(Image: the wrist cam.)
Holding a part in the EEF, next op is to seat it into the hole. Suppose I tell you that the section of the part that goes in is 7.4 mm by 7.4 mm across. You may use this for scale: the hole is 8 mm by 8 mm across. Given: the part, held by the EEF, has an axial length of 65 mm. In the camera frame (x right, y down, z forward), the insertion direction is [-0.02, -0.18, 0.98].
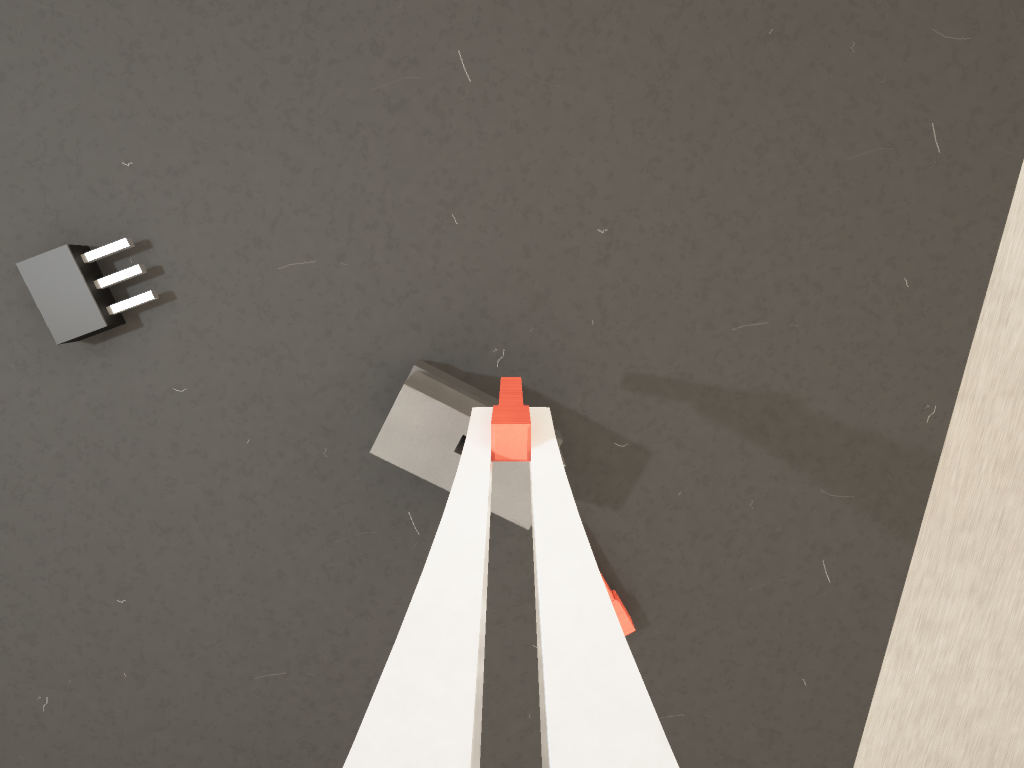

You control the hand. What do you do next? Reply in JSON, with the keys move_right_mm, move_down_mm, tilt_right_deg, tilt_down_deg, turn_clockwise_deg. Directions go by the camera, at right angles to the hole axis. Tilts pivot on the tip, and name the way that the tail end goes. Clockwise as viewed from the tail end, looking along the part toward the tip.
{"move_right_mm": -17.0, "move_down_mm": 26.4, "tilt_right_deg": 1, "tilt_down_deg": -2, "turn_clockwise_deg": 28}
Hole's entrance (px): (467, 447)
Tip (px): (511, 386)
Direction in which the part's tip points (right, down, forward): [0.00, -0.22, 0.98]
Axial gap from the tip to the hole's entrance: 0.0095 m
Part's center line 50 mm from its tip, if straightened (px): (514, 421)
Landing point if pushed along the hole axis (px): (510, 381)
